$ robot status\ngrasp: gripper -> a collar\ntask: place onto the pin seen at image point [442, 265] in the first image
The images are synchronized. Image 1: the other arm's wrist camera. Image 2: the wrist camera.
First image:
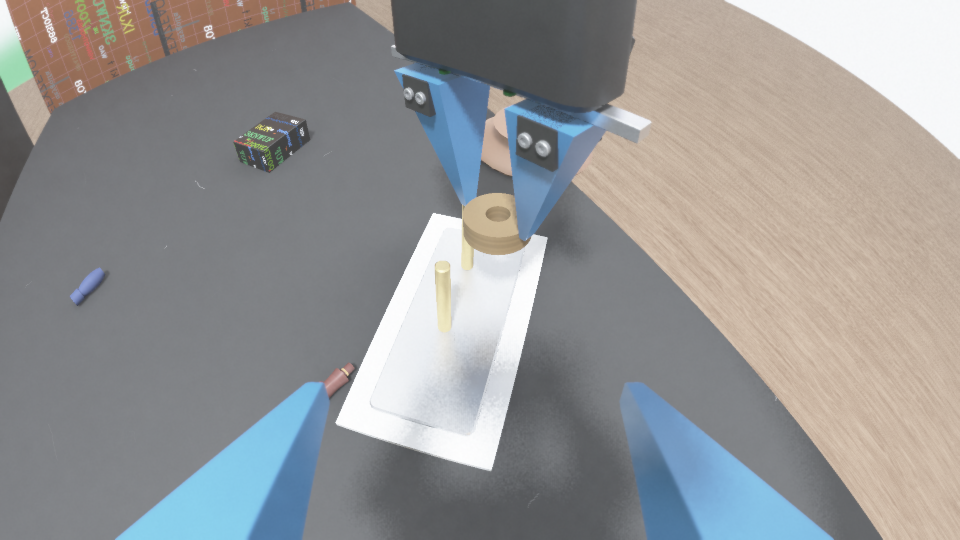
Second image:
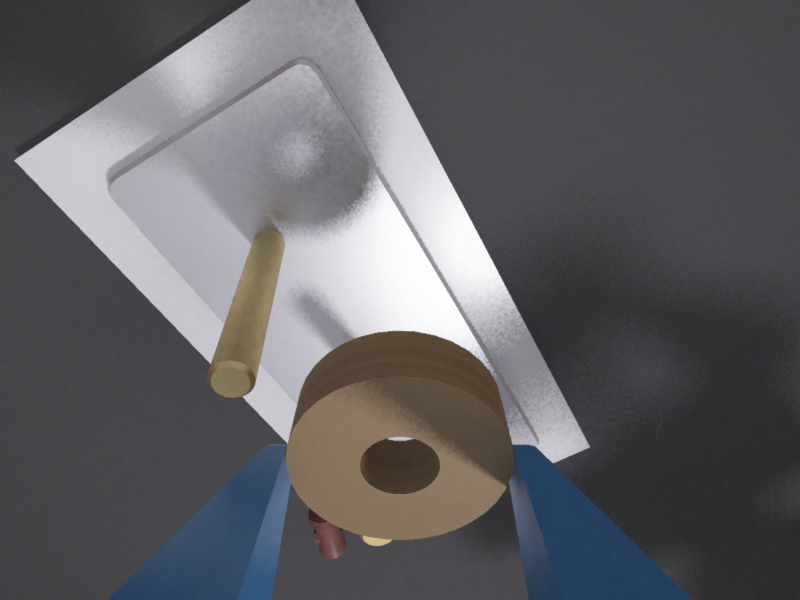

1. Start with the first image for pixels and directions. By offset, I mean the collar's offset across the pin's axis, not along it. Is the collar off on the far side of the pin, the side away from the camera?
Yes
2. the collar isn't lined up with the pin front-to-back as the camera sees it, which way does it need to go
forward, toward the camera
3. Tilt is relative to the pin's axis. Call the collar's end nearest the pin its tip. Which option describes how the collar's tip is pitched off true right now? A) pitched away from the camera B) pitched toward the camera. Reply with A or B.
B
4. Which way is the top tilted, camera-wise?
Away from the camera.
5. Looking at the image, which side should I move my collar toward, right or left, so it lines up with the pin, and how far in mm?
Left, 27 mm
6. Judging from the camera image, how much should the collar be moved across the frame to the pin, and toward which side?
27 mm toward the left
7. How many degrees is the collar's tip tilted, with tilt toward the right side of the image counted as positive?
3.2°
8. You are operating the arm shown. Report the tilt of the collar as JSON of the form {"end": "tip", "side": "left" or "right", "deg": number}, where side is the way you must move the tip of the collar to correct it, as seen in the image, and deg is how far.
{"end": "tip", "side": "left", "deg": 3.2}
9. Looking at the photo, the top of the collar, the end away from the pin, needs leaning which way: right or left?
right
